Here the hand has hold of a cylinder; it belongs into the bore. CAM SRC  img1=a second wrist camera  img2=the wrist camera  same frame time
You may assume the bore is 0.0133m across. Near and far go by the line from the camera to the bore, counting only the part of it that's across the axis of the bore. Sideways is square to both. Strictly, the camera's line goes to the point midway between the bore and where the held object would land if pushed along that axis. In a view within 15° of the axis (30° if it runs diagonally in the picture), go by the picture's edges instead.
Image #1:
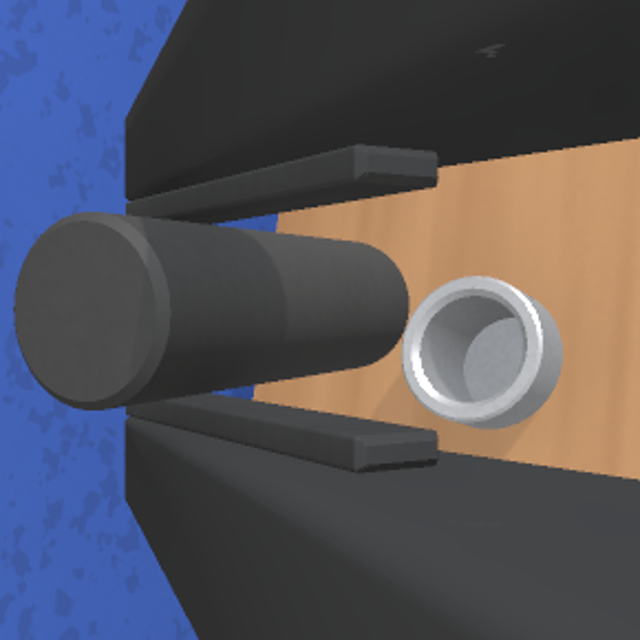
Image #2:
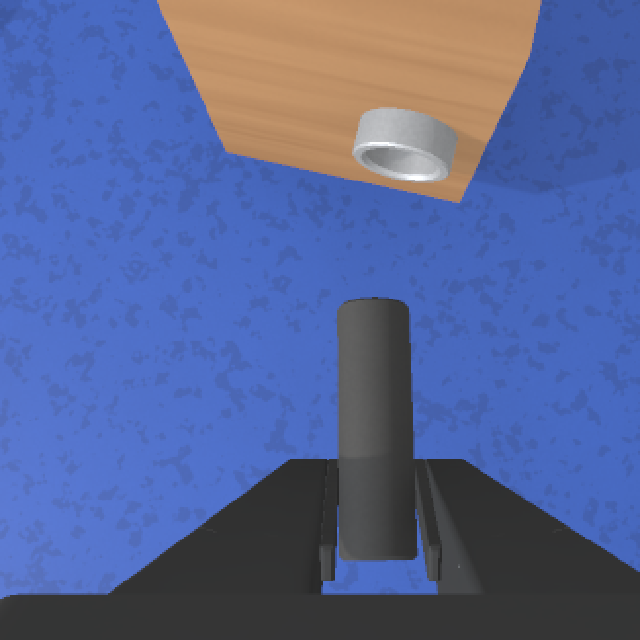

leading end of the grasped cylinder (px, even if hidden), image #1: (350, 304)
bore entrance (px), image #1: (466, 347)
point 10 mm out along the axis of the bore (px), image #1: (428, 331)
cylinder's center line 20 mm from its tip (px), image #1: (255, 307)
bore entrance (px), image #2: (400, 164)
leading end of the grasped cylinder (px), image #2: (373, 307)
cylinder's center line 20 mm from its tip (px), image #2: (375, 418)
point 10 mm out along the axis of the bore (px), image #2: (389, 217)
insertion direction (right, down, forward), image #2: [0.22, -0.97, 0.13]
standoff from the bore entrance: 26.6 mm
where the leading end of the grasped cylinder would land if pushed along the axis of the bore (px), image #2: (404, 166)
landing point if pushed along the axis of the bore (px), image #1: (464, 353)

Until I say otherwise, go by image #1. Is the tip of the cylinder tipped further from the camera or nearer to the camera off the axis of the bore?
further

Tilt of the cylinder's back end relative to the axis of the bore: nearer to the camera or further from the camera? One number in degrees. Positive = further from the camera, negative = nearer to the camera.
-13

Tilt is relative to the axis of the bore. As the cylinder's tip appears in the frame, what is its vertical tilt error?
Tip tilted up

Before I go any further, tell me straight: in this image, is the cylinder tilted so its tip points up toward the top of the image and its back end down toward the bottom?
Yes

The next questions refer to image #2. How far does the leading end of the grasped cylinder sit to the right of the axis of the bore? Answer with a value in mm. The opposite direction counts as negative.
0.7

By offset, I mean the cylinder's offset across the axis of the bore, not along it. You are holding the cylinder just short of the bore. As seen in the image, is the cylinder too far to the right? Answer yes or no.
Yes
